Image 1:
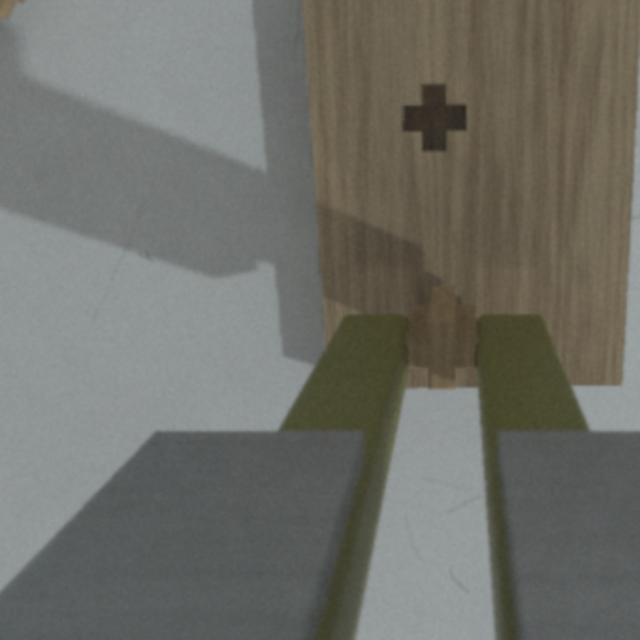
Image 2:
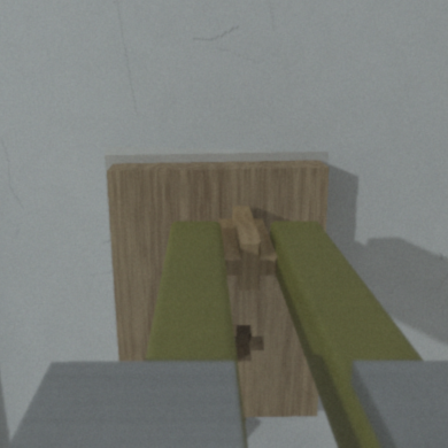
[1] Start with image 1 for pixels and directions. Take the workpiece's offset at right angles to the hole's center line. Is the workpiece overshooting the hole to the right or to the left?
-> right

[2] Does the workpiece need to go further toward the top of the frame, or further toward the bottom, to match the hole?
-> Further toward the top

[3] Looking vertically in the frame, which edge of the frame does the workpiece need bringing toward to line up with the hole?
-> The top edge
